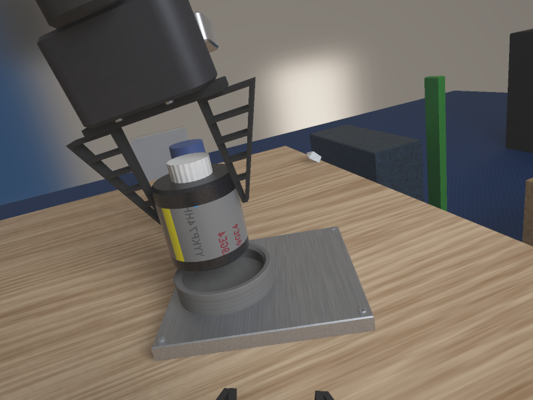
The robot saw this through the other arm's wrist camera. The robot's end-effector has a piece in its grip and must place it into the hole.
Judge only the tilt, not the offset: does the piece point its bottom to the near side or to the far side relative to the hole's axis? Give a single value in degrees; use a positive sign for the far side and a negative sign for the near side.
0
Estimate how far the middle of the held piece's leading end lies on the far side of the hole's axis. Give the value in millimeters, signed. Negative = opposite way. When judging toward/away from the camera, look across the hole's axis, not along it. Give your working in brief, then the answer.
Bottom at (211, 252), hole at (222, 265)
Gap along the axis ≈ 9.7 mm
Pushed straight in, it lands at (214, 263)
Its miss has a component of 4.1 px to the far side
Scale that way ≈ 0.66 px/mm
Offset = 4.1 / 0.66 = 6.2 mm
Answer: 6.2
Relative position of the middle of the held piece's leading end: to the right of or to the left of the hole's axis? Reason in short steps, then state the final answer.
Bottom at (211, 252), hole at (222, 265)
Gap along the axis ≈ 9.7 mm
Pushed straight in, it lands at (214, 263)
Its miss has a component of 7.1 px left
Scale that way ≈ 1.41 px/mm
Offset = 7.1 / 1.41 = 5.0 mm
Answer: left
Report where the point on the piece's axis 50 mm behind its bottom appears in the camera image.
(194, 186)
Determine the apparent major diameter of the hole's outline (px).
84 px
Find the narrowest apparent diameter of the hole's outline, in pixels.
40 px
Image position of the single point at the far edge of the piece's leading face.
(208, 237)
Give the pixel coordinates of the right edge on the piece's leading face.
(246, 242)
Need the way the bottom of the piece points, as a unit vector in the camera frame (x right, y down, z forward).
[0.17, 0.92, 0.35]
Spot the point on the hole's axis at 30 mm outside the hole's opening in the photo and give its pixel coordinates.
(213, 228)
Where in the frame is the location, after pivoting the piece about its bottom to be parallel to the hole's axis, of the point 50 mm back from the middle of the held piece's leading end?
(194, 186)
